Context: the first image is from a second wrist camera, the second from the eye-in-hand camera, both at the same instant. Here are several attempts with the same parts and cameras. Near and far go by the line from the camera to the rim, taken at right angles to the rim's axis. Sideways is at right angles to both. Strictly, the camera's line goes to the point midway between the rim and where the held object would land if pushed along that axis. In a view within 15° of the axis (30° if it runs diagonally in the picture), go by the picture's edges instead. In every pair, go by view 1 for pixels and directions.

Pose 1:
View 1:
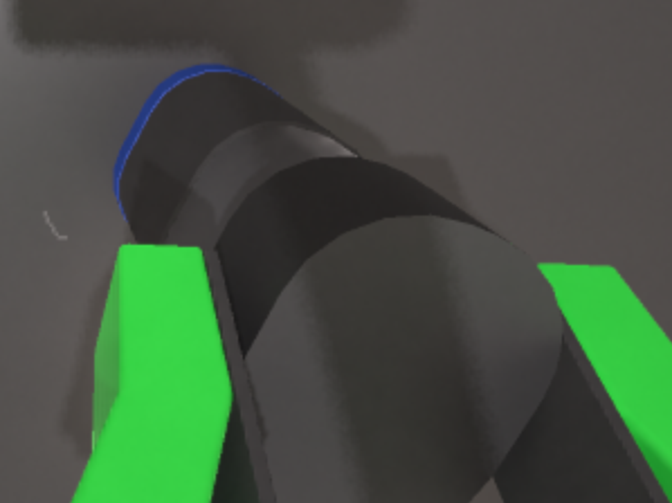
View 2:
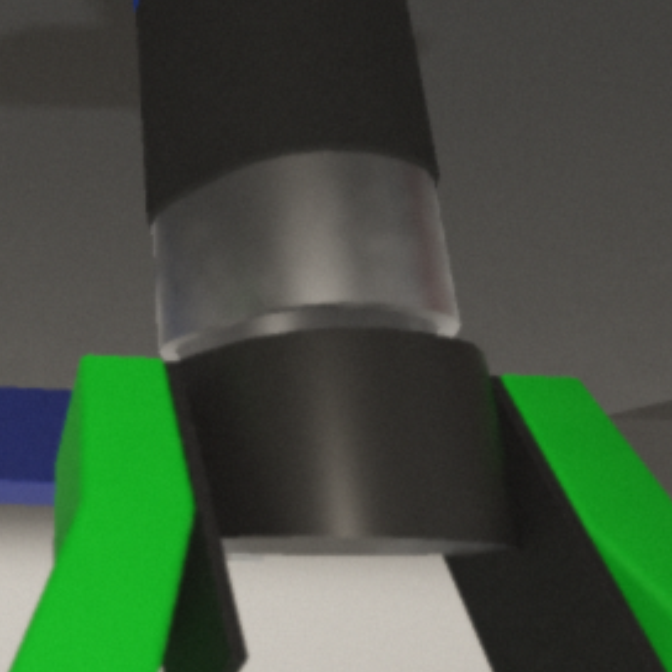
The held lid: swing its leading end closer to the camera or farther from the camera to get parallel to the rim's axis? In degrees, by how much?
0°
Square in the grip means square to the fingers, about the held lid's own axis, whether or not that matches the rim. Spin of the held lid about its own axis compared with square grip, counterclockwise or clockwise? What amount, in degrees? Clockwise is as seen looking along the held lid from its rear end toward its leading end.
20° clockwise
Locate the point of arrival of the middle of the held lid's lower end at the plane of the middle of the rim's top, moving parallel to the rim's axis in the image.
[309, 290]

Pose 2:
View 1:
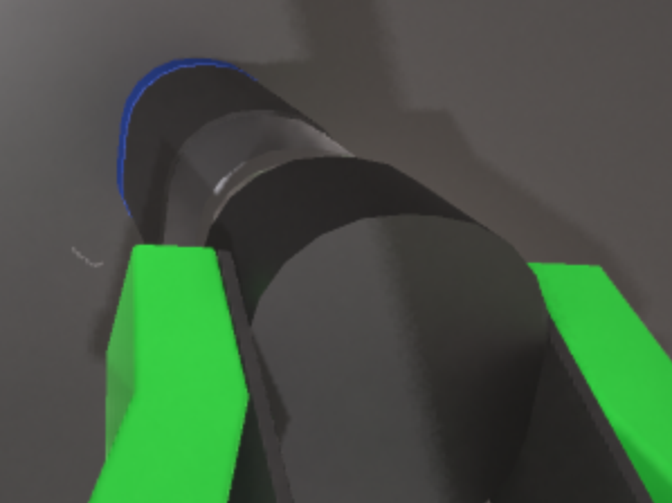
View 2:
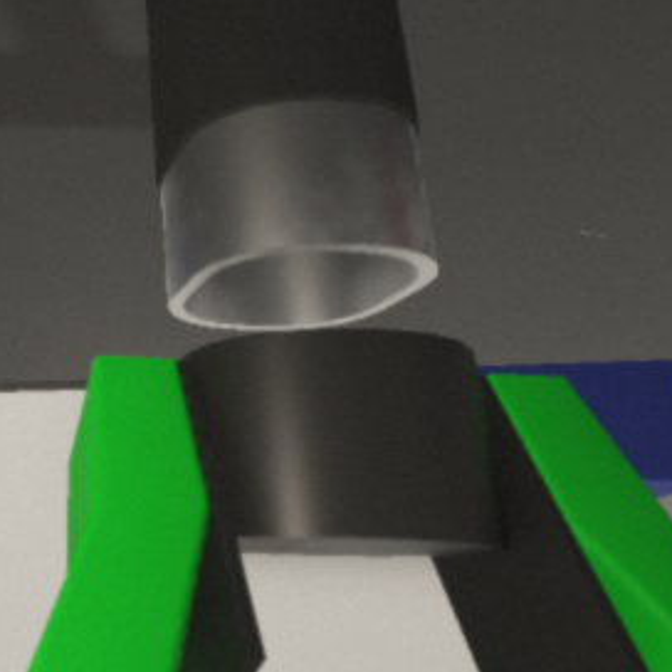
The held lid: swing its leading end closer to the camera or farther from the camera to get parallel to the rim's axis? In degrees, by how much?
0°
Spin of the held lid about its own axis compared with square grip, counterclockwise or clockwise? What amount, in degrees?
0°
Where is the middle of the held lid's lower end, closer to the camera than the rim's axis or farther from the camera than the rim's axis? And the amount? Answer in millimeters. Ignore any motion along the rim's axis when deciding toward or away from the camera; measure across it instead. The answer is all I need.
0 mm
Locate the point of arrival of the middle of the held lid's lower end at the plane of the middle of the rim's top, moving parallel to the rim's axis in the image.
[292, 269]
